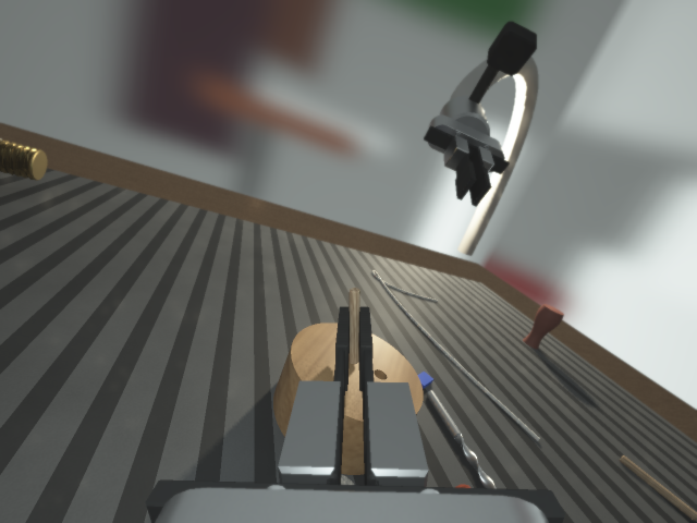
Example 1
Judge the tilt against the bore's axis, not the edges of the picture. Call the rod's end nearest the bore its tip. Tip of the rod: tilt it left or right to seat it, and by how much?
Left by 19.3°
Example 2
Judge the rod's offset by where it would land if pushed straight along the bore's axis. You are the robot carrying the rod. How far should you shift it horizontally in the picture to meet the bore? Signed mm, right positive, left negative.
+15 mm
